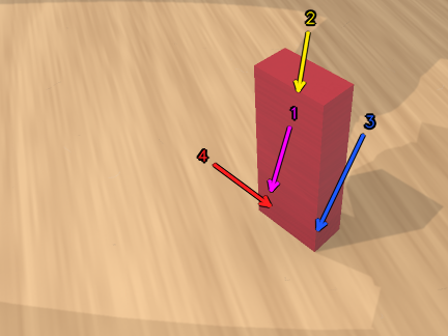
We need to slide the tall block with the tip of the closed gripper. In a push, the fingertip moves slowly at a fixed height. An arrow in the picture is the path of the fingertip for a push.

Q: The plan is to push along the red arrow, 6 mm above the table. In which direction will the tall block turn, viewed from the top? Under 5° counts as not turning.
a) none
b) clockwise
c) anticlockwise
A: c
